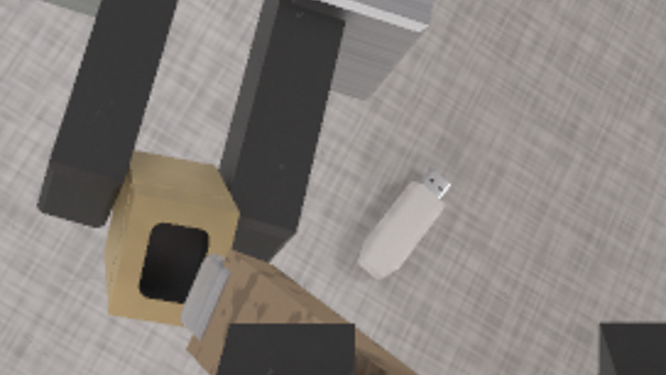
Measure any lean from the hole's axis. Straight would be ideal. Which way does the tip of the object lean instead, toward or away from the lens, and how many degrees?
Toward the lens, 5.4°
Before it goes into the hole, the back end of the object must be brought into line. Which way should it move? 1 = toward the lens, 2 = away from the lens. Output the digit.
1
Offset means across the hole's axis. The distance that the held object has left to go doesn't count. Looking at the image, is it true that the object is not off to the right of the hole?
No
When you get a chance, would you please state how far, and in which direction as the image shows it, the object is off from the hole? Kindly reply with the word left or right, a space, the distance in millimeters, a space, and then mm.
right 3 mm
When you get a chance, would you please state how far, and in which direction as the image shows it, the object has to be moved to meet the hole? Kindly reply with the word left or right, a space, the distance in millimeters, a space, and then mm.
left 3 mm
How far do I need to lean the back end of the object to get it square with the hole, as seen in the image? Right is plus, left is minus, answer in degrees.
-12.2°
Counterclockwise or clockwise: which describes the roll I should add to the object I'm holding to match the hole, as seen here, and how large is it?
Counterclockwise, 11.9°.
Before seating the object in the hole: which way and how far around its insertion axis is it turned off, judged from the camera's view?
clockwise 11.9°
